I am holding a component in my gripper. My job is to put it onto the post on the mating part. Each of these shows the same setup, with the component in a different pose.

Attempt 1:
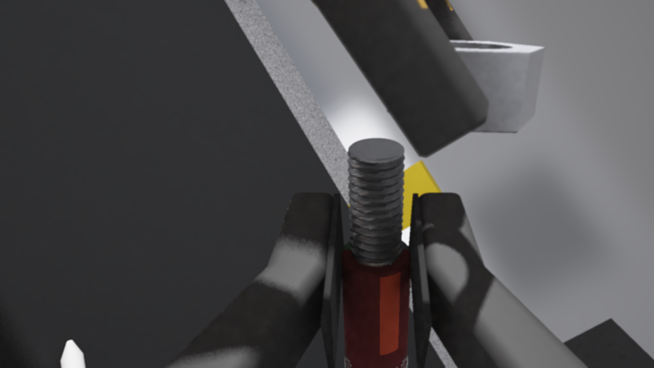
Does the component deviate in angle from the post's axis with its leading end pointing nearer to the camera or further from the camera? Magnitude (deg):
5° nearer
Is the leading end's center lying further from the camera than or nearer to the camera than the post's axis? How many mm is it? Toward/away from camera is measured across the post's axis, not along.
17 mm nearer
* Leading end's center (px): (460, 115)
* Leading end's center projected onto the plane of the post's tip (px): (453, 191)

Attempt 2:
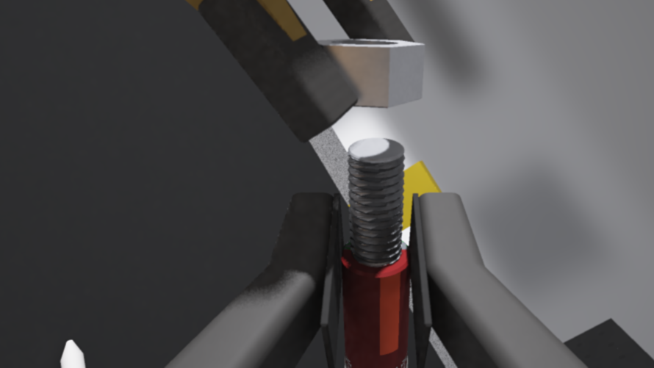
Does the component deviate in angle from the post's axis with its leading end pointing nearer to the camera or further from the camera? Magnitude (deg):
6° nearer
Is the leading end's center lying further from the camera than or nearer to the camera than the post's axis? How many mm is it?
1 mm further
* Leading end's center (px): (364, 96)
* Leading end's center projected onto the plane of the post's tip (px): (365, 146)

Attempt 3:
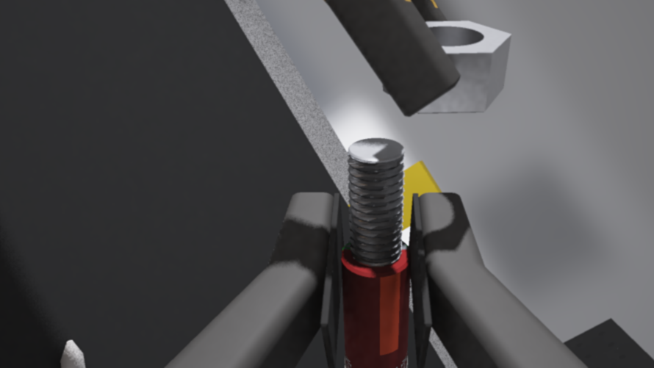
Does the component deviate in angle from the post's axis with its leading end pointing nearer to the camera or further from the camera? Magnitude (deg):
7° further
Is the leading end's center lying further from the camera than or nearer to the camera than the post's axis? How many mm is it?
2 mm nearer
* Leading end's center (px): (442, 91)
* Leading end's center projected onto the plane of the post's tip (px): (438, 153)

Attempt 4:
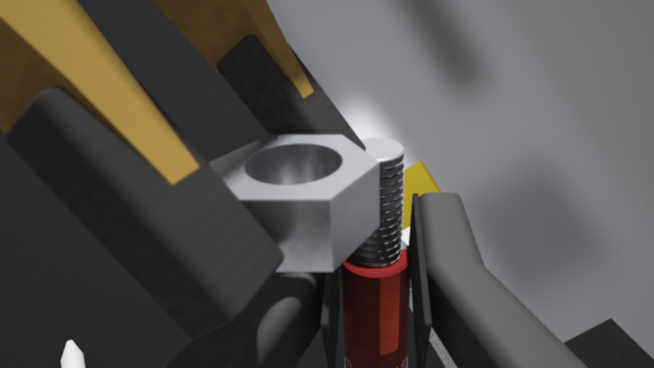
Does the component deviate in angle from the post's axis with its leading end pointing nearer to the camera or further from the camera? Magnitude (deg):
0°
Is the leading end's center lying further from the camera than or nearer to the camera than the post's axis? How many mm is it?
28 mm nearer
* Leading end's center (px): (300, 227)
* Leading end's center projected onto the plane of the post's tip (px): (300, 228)

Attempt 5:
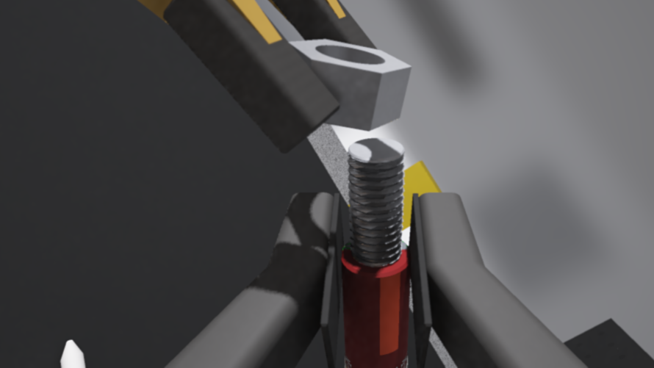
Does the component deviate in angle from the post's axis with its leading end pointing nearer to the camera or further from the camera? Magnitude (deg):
1° further
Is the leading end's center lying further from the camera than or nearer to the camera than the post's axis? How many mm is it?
3 mm nearer
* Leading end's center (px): (341, 108)
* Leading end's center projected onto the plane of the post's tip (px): (343, 154)

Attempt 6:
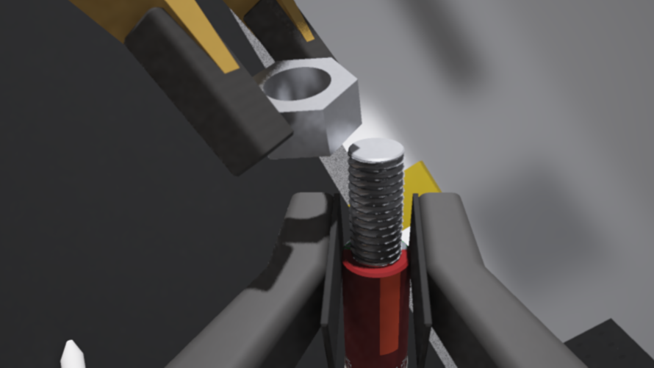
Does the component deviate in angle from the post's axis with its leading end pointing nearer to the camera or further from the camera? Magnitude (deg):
14° further
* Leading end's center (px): (306, 128)
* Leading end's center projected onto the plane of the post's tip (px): (308, 147)

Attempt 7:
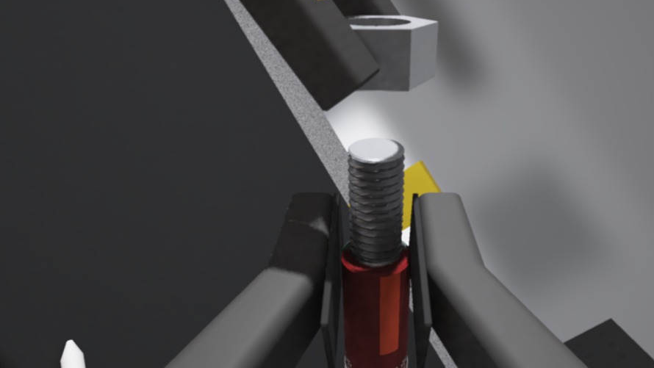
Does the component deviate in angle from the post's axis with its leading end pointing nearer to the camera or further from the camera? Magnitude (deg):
0°
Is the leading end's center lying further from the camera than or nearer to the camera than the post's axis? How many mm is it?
0 mm
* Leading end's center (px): (376, 78)
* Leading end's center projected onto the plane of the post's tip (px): (376, 147)
